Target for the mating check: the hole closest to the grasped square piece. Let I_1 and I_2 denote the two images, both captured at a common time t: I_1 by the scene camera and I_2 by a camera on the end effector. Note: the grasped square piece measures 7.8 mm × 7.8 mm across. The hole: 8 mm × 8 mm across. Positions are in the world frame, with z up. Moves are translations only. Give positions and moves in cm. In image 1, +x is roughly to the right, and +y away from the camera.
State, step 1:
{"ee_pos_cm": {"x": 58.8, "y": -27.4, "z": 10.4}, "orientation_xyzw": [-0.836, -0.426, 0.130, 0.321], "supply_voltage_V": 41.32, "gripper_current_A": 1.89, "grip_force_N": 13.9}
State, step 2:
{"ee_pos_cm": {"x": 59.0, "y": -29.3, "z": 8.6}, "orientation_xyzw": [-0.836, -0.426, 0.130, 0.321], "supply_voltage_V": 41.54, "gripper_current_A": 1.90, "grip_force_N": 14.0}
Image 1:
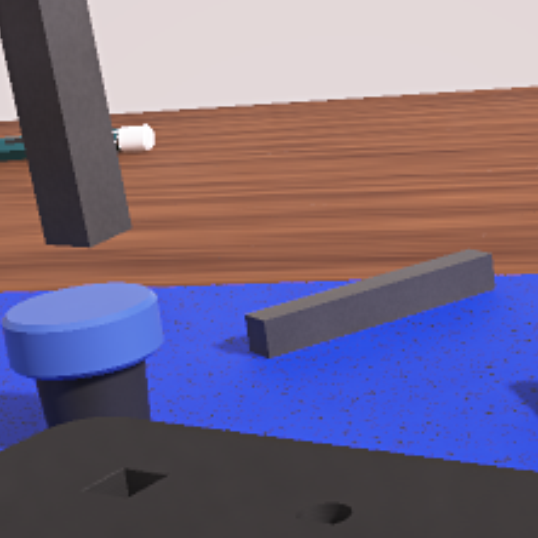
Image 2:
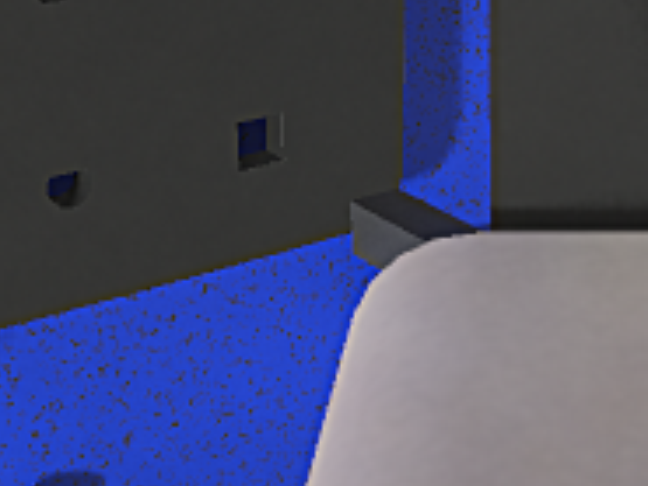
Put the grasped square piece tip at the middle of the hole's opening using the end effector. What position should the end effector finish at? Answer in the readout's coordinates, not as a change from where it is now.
{"x": 58.9, "y": -29.3, "z": 5.3}
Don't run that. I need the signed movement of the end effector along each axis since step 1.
{"x": 0.2, "y": -1.9, "z": -1.8}
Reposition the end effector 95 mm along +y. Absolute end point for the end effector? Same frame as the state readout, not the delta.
{"x": 59.0, "y": -19.8, "z": 8.6}
